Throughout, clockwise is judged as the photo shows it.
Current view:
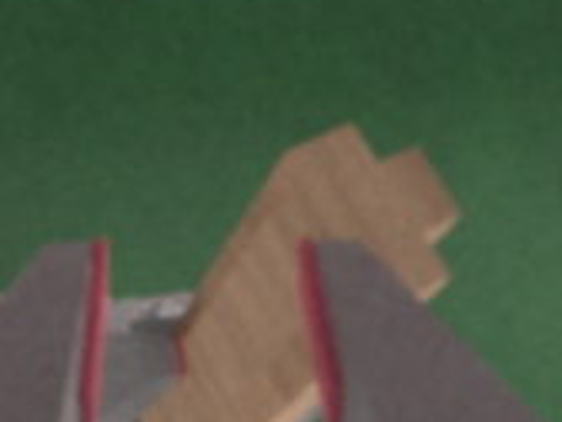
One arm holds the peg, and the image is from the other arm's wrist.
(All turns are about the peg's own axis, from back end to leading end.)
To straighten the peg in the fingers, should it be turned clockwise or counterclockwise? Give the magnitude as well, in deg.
clockwise, 17.8 degrees

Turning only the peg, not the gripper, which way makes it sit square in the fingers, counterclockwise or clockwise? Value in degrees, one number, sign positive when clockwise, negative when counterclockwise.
17.8
